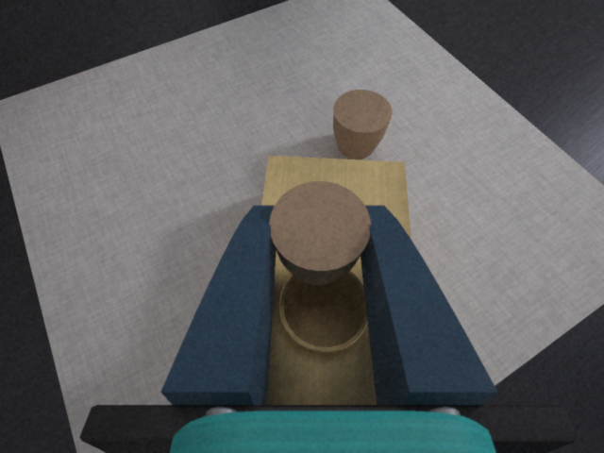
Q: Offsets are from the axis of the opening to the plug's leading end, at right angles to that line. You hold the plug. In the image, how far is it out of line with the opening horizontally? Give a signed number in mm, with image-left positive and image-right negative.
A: +4.6 mm
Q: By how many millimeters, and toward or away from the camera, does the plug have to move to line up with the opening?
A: 16.0 mm toward the camera.
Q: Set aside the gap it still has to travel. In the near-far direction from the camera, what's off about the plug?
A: It's too far from the camera.
